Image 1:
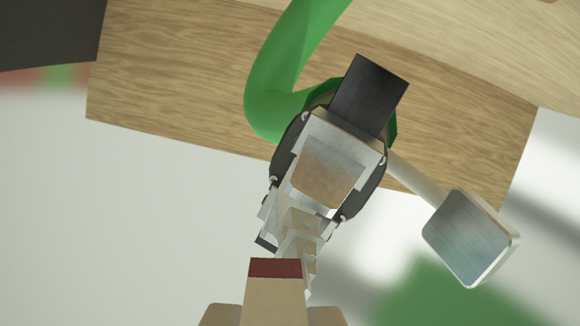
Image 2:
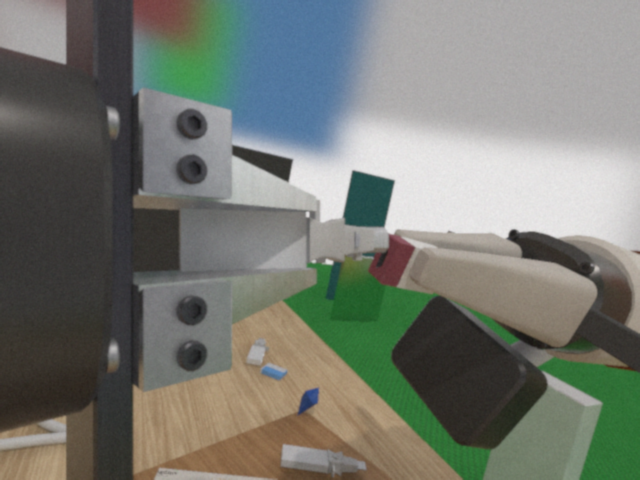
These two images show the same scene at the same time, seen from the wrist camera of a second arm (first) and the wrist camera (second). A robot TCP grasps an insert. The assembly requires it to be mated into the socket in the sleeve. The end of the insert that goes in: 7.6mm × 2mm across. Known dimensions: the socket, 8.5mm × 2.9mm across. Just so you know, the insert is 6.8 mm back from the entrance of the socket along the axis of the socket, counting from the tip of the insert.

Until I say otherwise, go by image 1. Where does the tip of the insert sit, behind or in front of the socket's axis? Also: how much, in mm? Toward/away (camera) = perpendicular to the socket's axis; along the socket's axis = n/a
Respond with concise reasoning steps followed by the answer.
Image 1: tip at (303, 298), socket at (274, 288)
Image 2: tip at (386, 240), socket at (382, 257)
Let g be the gap along the axis, d the offset away from image 1's camera, and s the offset to the right in image 1
s ≈ 5.9 mm
In image 1 it looks -2.3 mm out along the axis: 0.59 g - 0.81 d + 0.06 s = -2.3
In image 2 it looks -5.4 mm across the axis (down is positive): -0.93 d + 0.37 s = -5.4
Solving: g = 6.7 mm, d = 8.2 mm
Answer: behind, 8.2 mm

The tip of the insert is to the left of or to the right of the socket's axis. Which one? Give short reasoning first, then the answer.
Tip at (303, 298), socket at (274, 288)
Gap along the axis ≈ 6.8 mm
Pushed straight in, it lands at (305, 317)
Its miss has a component of 28.9 px to the right
Scale that way ≈ 4.89 px/mm
Offset = 28.9 / 4.89 = 5.9 mm
Answer: right

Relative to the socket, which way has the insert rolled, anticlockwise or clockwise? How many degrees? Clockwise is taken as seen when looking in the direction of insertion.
anticlockwise, 23 deg

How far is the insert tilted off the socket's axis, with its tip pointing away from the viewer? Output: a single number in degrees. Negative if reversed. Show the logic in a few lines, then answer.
Tip at (303, 298)
30 mm back along its center line: (296, 221)
If it were straight, that would be at (297, 240)
The difference has a component of 20.1 px toward the viewer
At about 2.91 px/mm, that's 20.1 / 2.91 = 6.9 mm
Its rear end leans asin(6.9 / 30) = 13° that way, so its tip points away from the viewer
Answer: 13
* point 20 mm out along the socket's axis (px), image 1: (276, 242)
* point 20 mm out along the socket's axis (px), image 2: (331, 245)
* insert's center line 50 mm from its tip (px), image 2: (216, 240)
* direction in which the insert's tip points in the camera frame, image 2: [0.92, 0.00, 0.40]
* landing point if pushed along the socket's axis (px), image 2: (403, 244)
